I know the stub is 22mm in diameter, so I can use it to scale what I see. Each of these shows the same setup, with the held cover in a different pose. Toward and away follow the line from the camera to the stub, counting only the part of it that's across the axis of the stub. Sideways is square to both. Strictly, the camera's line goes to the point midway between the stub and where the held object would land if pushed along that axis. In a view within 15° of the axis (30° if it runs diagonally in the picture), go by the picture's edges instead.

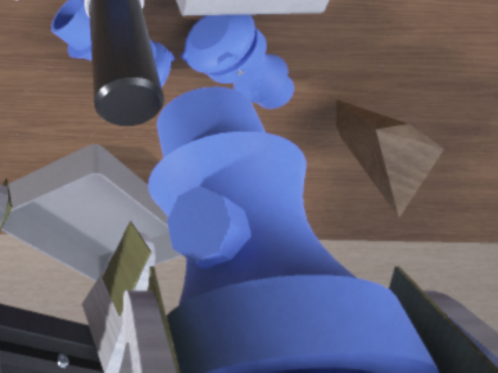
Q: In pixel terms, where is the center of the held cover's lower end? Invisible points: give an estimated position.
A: (204, 119)
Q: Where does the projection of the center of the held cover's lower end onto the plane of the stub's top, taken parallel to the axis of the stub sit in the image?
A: (199, 105)

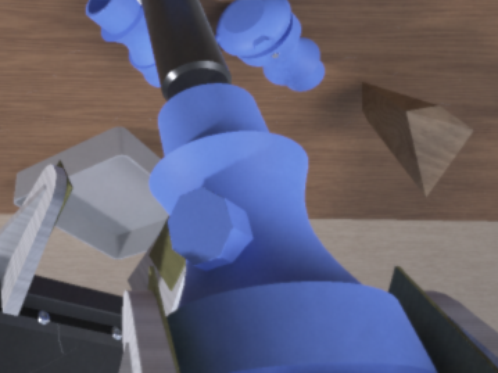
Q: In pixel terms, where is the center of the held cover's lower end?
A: (205, 115)
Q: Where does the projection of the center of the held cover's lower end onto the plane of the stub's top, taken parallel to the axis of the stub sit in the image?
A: (197, 89)

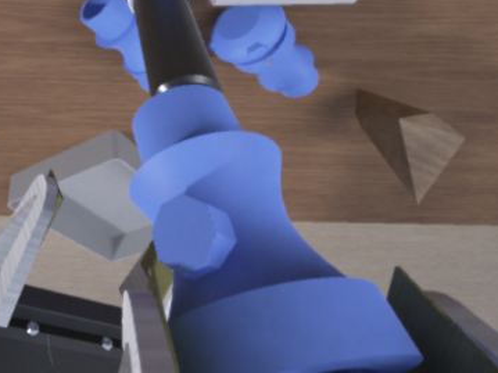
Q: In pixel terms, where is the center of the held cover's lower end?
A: (179, 117)
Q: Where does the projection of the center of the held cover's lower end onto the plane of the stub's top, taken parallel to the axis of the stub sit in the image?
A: (174, 97)
